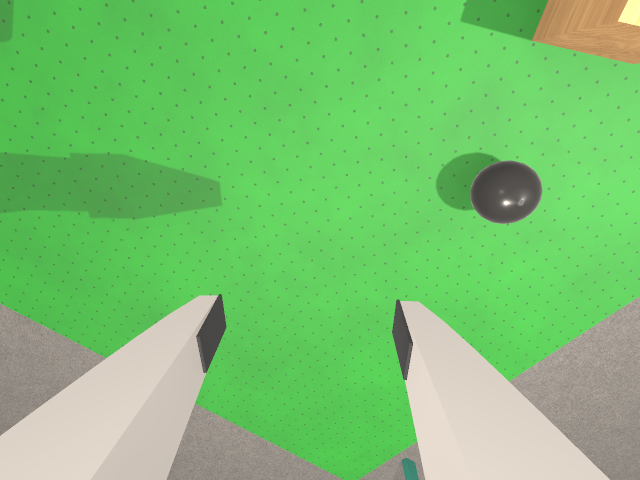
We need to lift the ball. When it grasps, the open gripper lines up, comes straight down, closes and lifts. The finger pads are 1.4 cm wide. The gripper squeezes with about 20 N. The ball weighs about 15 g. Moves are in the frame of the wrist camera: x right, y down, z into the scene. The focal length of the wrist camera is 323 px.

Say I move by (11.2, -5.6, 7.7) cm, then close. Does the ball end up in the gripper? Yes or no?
Yes

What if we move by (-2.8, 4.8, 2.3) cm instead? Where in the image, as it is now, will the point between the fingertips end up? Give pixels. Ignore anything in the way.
(241, 419)

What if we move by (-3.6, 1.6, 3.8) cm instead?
(231, 329)
